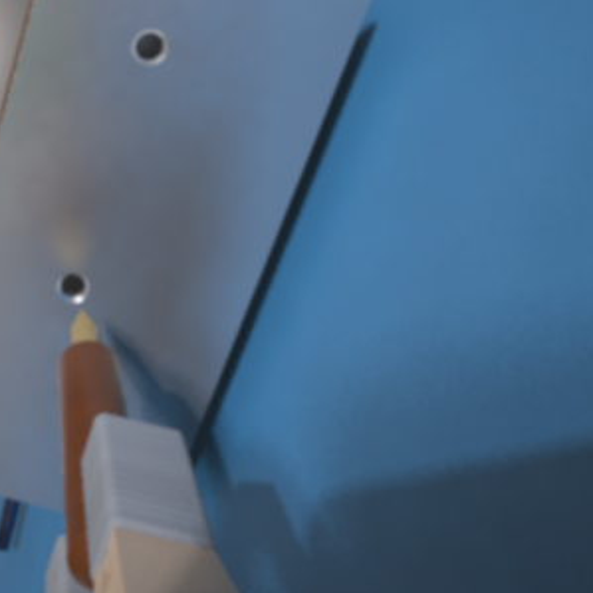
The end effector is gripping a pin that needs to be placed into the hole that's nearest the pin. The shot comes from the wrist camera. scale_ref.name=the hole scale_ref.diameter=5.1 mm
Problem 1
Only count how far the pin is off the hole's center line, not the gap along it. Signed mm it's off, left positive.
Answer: -1 mm
